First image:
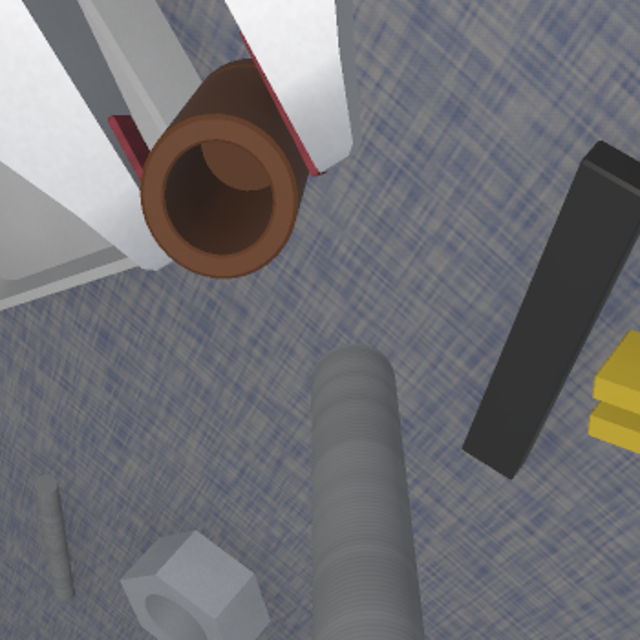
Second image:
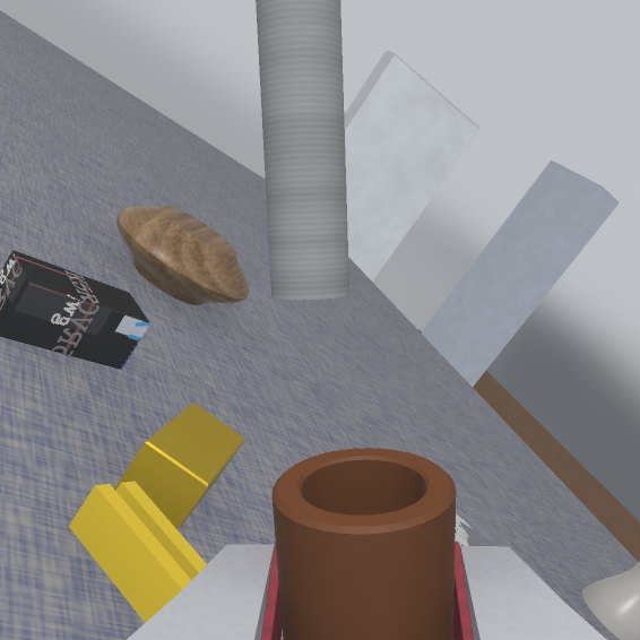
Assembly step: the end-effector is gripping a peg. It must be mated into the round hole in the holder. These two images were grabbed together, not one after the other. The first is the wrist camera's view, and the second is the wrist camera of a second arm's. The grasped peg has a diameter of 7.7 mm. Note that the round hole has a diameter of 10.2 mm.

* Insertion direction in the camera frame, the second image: [0.04, 0.94, 0.35]
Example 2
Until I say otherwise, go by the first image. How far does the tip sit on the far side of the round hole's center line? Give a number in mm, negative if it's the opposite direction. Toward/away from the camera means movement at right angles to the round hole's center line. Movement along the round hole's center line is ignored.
+8.9
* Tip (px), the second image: (310, 296)
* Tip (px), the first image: (353, 382)
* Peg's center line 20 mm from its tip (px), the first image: (360, 507)
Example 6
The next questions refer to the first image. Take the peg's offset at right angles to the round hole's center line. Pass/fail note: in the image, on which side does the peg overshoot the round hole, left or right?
Right
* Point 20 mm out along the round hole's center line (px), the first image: (186, 265)
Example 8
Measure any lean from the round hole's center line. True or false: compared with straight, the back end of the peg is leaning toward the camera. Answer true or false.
false
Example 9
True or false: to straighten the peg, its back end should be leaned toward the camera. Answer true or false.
true
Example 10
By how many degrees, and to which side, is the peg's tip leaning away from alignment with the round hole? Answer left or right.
5 degrees, left
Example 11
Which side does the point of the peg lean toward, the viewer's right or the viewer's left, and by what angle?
The viewer's left, 5°
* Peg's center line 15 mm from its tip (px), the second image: (304, 135)
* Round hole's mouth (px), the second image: (363, 483)
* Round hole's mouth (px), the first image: (218, 200)
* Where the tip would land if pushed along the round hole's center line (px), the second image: (316, 407)
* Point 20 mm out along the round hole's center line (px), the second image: (355, 232)
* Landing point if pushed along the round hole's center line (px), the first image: (357, 337)
